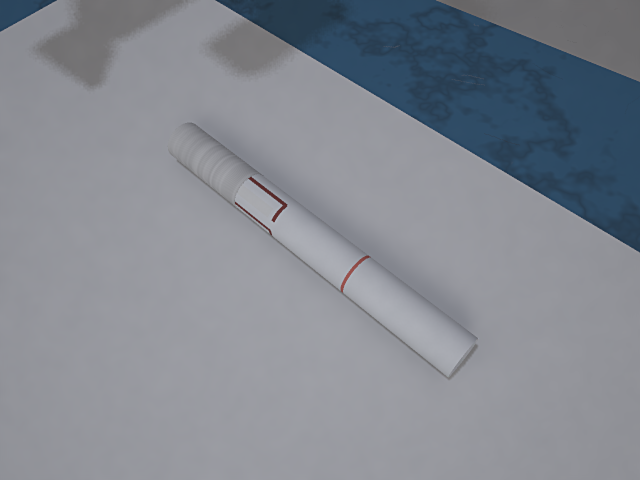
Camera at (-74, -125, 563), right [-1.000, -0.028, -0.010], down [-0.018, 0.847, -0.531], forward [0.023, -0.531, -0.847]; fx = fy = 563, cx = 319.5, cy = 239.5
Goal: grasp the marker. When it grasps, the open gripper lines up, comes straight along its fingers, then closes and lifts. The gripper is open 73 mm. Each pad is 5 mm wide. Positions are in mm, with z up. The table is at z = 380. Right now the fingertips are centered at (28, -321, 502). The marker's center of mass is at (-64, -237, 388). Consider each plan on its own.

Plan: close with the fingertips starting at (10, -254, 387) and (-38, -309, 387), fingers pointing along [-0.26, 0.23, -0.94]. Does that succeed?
Yes

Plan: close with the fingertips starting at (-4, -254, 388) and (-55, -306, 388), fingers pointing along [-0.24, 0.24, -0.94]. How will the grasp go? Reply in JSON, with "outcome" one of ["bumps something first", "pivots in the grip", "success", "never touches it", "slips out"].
{"outcome": "success"}

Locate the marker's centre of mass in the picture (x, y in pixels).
(305, 234)

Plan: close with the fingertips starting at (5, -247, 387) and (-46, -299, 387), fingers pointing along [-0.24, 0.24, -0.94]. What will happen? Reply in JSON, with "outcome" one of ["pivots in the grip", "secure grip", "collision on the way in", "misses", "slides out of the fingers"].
{"outcome": "secure grip"}

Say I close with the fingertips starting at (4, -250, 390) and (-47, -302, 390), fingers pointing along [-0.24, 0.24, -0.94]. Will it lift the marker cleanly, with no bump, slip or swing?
Yes.

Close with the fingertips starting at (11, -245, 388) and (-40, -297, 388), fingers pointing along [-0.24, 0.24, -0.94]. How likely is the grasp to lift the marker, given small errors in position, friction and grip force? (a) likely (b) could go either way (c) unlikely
a

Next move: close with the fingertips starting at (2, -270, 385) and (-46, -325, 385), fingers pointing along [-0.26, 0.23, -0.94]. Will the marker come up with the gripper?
No.

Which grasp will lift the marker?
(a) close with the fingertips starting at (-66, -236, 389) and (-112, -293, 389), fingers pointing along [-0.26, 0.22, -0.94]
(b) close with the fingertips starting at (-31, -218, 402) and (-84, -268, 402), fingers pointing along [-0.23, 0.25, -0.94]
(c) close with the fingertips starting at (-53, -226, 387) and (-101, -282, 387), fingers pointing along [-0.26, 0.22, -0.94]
(c)
